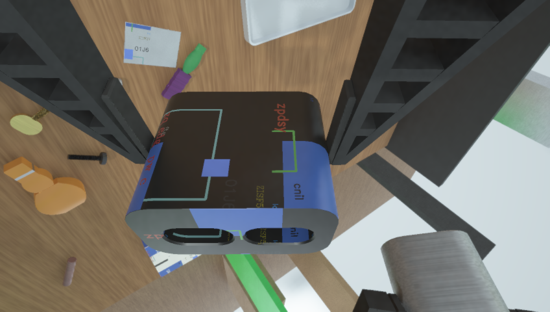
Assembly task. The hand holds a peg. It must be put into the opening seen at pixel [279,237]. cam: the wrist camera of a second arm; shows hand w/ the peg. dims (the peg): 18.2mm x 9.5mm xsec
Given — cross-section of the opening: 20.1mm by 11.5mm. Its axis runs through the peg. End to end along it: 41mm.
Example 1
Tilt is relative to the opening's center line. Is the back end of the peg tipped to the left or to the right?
right
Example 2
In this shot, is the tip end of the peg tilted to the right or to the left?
It's tilted to the left.
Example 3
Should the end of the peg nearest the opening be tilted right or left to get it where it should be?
right
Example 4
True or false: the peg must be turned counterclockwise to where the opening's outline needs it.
False
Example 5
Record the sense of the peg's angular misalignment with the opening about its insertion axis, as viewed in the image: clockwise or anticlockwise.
anticlockwise
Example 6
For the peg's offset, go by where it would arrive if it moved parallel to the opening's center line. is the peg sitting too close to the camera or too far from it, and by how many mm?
too close to the camera, 10 mm
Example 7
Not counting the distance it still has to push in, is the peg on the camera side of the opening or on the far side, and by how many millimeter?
On the camera side, 10 mm.
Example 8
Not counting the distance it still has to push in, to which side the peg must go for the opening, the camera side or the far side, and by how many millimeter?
To the far side, 10 mm.
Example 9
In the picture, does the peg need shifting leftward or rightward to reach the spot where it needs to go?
It needs shifting leftward.
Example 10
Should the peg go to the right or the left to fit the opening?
It should go to the left.
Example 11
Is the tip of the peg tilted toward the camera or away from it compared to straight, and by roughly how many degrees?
Away from the camera, 3°
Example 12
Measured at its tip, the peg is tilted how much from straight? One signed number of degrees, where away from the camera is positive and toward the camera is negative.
+3°
